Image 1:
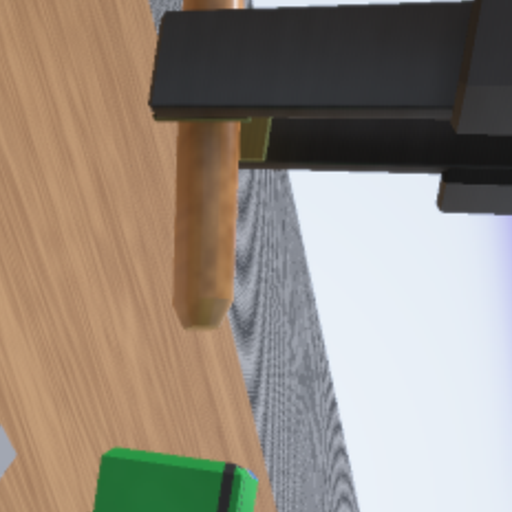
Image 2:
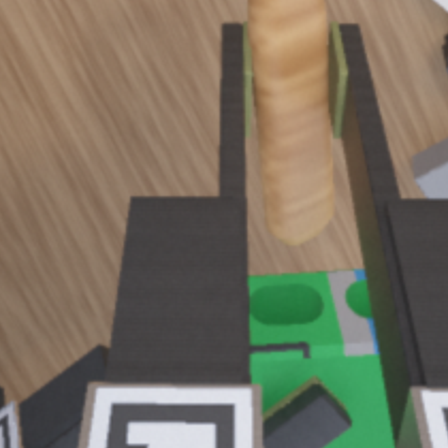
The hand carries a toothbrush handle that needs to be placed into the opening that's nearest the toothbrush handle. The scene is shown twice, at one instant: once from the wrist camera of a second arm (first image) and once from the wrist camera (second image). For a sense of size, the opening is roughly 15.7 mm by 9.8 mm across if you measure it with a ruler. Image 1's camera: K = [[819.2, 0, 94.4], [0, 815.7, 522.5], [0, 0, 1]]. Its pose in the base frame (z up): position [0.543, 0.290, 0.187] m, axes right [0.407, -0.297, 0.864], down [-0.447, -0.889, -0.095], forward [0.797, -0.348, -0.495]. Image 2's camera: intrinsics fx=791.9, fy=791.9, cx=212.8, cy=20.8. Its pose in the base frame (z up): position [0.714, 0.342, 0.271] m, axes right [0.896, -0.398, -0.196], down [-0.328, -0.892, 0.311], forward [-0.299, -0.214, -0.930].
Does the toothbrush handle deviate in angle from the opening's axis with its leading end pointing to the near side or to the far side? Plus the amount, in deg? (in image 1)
5° to the far side
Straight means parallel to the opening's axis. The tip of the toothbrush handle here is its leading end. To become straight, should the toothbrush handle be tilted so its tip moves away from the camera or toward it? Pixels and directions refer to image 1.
It should be tilted so its tip moves toward the camera.
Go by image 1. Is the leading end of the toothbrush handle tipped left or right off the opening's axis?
right
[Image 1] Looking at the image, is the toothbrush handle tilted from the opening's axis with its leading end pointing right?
yes
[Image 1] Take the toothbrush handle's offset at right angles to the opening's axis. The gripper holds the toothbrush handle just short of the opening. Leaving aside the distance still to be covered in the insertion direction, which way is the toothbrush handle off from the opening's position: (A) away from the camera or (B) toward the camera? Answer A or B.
A
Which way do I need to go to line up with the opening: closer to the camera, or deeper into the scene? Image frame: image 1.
Closer to the camera.
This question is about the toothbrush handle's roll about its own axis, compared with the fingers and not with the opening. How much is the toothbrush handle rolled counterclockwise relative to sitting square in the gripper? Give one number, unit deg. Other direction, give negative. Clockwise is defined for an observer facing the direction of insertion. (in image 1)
29
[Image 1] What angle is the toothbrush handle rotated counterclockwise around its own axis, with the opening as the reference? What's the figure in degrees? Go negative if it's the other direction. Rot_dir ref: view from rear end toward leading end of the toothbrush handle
24
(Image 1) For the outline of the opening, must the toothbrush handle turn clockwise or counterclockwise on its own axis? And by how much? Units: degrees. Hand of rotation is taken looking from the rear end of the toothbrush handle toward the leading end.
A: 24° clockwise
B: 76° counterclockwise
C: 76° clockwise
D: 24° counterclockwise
A
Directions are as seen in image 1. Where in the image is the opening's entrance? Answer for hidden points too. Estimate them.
(179, 457)
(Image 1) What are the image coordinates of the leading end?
(201, 328)
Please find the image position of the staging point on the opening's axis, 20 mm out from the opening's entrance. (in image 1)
(198, 335)
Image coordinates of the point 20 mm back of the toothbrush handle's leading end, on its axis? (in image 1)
(205, 201)
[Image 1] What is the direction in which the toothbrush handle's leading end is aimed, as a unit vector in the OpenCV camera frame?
[-0.01, 0.99, 0.14]
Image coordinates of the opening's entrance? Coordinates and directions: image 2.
(285, 304)
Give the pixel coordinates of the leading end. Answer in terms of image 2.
(300, 232)
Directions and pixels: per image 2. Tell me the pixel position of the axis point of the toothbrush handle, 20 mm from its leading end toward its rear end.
(295, 148)
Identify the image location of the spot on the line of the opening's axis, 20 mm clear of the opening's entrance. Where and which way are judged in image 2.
(291, 238)
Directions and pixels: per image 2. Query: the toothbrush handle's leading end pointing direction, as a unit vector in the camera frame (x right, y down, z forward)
[0.10, 0.88, 0.46]
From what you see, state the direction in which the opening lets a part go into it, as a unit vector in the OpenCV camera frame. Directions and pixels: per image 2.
[0.00, 0.83, 0.55]
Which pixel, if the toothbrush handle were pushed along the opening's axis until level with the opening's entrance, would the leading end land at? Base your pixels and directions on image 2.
(294, 304)
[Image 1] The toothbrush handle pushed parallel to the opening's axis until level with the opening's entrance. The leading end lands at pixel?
(181, 458)
